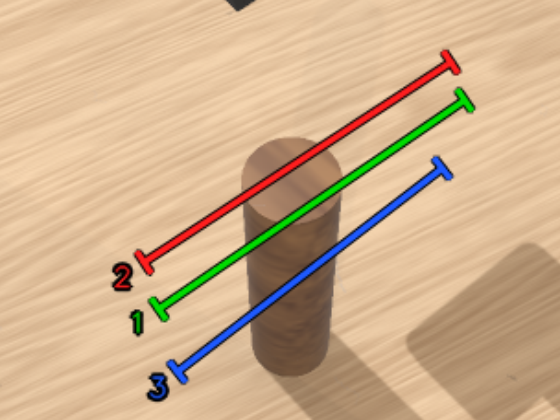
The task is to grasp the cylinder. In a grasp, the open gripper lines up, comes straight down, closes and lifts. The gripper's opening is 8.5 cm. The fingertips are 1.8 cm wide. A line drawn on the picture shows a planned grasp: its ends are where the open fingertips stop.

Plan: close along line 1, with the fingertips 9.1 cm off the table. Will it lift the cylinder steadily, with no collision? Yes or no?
No
